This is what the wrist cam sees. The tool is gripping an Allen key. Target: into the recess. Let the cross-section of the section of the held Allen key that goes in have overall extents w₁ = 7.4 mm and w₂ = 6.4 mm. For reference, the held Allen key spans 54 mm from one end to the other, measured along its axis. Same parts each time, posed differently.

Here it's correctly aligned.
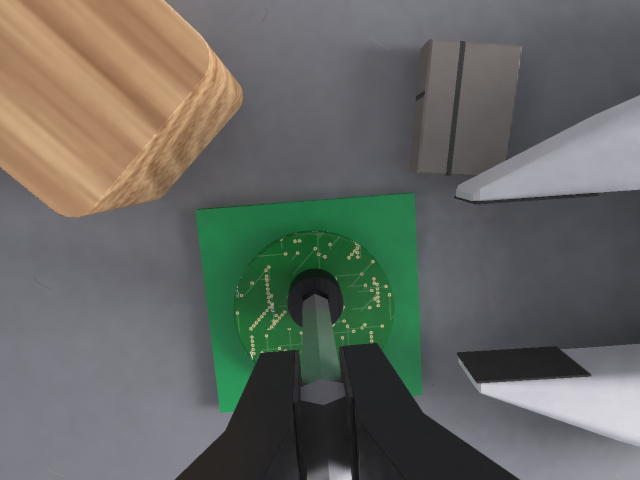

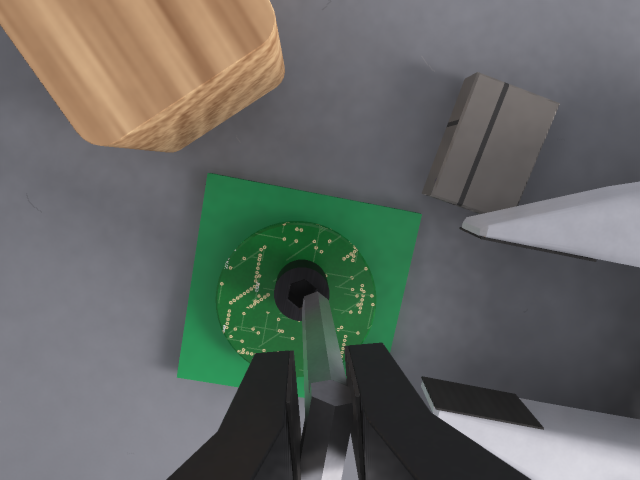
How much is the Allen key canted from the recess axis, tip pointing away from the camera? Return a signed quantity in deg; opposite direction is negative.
-1
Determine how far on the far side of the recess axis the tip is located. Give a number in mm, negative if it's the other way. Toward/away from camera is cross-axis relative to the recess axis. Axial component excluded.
1.8
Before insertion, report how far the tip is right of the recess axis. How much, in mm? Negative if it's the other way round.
3.4
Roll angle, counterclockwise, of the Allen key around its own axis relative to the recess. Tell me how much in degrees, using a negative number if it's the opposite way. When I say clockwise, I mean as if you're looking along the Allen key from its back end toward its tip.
1
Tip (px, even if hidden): (315, 304)
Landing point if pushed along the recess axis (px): (314, 300)
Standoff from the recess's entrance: 3.4 mm

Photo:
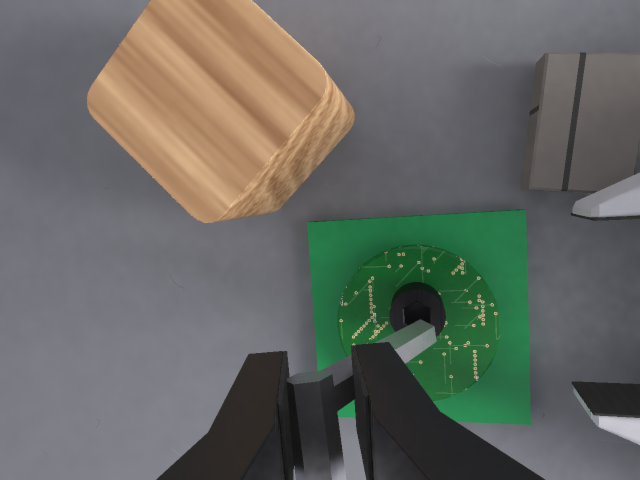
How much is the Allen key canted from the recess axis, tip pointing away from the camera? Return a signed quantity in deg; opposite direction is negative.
6
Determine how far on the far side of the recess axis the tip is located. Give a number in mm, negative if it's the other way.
1.6
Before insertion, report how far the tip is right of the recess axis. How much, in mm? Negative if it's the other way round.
1.3
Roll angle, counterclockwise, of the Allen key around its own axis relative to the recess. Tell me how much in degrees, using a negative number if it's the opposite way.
7
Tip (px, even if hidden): (423, 333)
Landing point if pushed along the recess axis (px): (422, 322)
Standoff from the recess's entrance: 9.8 mm

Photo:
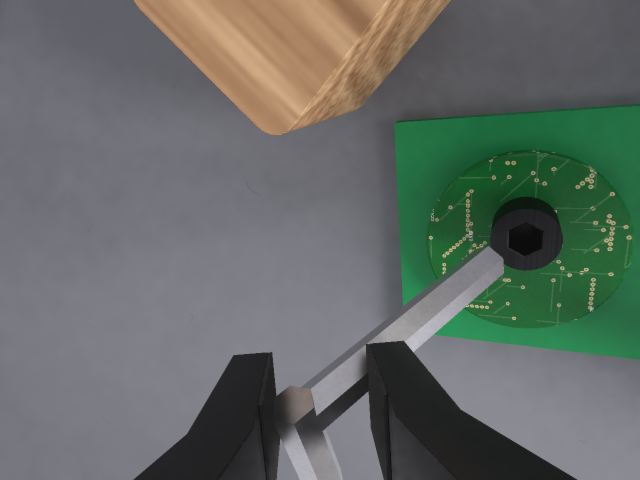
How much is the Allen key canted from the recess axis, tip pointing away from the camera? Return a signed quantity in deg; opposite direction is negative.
-14
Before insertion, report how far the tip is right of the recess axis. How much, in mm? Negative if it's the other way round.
-6.7
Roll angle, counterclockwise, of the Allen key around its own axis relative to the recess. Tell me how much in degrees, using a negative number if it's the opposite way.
0
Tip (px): (490, 259)
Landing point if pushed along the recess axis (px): (493, 238)
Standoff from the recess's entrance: 12.4 mm

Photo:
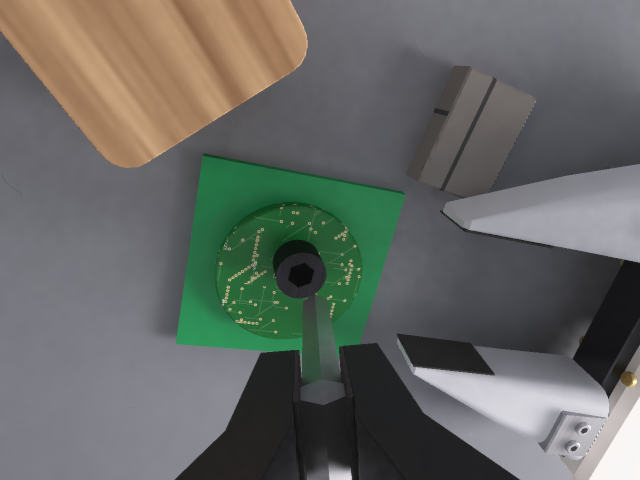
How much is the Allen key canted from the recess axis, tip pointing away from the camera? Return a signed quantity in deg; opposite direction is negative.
15
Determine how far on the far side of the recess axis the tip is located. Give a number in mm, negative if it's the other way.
1.6
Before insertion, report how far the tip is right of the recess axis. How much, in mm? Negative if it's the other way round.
1.0
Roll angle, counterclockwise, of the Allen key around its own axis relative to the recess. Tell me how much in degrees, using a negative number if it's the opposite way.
16
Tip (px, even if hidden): (315, 306)
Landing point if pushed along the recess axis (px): (306, 279)
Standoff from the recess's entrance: 15.5 mm
